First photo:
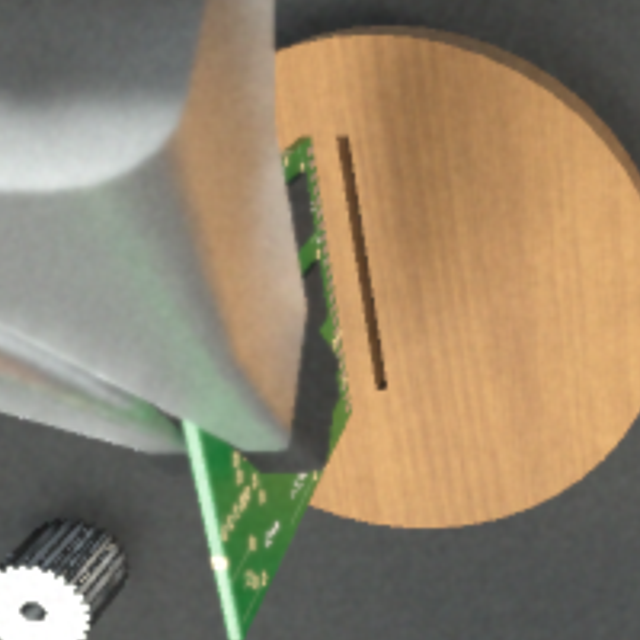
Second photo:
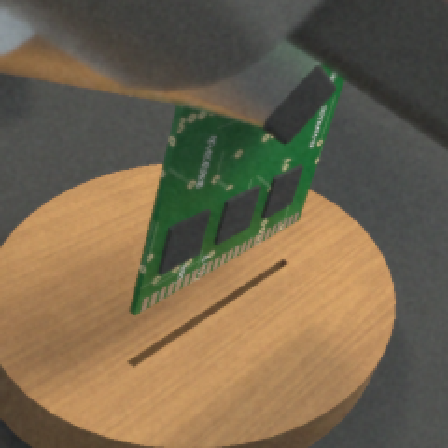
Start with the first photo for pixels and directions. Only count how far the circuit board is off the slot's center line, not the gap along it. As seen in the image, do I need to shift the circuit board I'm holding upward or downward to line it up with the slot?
downward

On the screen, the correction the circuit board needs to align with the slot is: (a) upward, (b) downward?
(b) downward

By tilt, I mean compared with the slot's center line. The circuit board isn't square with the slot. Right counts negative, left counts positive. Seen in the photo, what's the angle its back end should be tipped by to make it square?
3°

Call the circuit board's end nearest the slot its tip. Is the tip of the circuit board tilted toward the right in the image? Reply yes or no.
no

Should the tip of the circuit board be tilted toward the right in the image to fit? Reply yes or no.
yes
